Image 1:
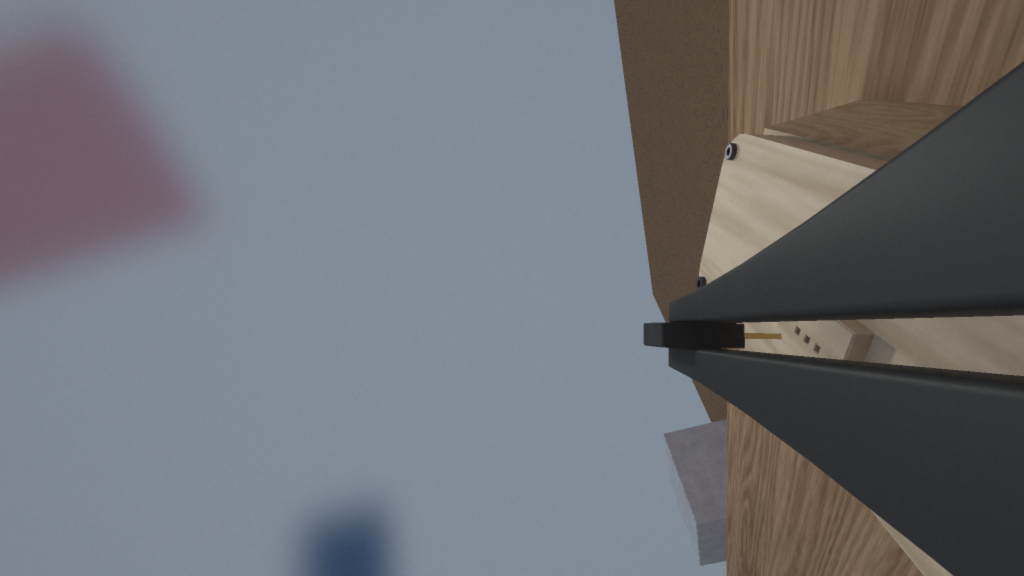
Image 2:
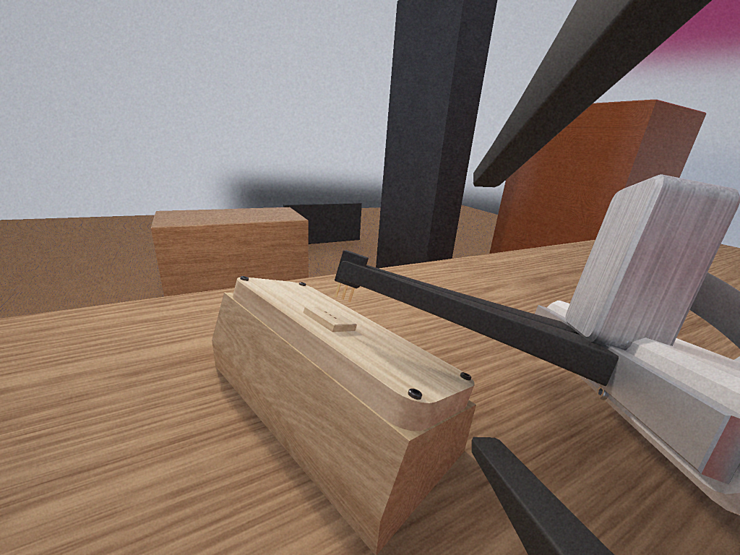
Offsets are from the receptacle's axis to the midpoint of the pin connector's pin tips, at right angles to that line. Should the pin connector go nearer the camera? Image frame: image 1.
No

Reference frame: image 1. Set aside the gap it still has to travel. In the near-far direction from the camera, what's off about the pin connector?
It's too near the camera.

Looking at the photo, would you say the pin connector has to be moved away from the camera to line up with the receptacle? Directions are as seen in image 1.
Yes

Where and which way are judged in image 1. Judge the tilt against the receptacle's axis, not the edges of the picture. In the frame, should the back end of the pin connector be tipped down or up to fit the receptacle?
up

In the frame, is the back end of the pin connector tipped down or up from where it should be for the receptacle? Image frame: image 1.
down

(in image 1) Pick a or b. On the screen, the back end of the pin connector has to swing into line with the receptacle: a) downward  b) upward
b

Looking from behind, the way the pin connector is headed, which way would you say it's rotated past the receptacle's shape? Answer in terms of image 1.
Counterclockwise.

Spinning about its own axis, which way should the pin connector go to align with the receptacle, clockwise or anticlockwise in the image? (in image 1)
It should go clockwise.

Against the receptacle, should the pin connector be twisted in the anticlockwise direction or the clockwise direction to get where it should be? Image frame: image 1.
clockwise
